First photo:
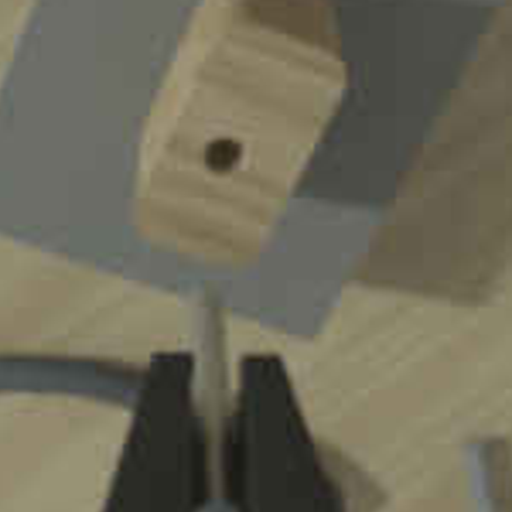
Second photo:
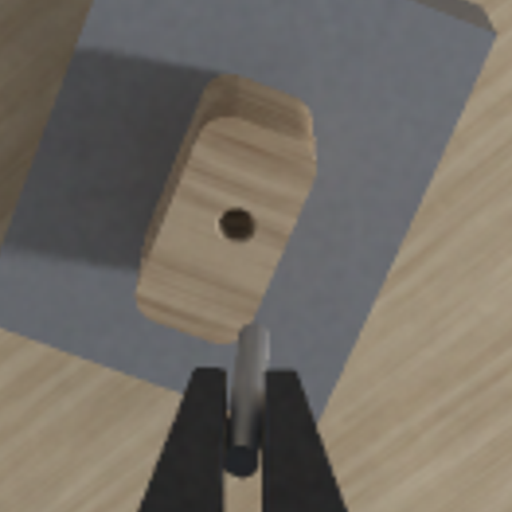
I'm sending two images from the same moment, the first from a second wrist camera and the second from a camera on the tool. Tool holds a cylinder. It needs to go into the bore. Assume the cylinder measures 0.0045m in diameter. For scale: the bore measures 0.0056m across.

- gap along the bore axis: 37.7 mm

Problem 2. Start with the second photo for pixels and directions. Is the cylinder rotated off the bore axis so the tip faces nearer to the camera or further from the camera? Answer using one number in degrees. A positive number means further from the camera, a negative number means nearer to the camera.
0.0

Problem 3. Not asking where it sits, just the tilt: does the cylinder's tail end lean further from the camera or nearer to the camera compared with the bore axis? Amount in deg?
0.0°
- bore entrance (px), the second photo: (235, 226)
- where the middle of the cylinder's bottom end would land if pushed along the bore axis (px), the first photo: (204, 147)
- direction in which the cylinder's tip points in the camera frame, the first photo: [-0.09, -0.41, 0.91]
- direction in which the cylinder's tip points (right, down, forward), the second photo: [0.02, -0.27, 0.96]

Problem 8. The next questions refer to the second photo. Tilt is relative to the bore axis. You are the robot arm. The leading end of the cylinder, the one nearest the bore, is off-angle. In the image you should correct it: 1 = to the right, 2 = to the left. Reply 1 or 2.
2

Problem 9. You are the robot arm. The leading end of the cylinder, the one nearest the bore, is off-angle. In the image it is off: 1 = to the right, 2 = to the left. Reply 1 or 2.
1

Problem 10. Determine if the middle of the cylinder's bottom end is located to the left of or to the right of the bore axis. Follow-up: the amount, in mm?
right, 3.0 mm

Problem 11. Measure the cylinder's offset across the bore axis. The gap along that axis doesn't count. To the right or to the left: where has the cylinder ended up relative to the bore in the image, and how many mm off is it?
To the right, 3.0 mm
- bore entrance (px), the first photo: (225, 157)
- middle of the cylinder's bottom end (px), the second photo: (254, 337)
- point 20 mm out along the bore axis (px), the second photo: (234, 276)

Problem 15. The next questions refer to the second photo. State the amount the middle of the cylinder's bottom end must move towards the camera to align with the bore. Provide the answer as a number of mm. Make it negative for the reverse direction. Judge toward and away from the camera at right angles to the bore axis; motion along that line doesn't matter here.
1.5

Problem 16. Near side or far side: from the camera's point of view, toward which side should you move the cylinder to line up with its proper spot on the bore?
Near side
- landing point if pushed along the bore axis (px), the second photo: (254, 235)
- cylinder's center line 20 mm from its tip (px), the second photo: (246, 405)
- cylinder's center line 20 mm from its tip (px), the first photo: (210, 418)
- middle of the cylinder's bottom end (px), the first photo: (203, 304)
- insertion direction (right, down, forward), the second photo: [-0.02, -0.28, 0.96]

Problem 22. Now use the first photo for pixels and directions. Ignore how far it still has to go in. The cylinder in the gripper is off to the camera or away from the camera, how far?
To the camera, 1.6 mm.
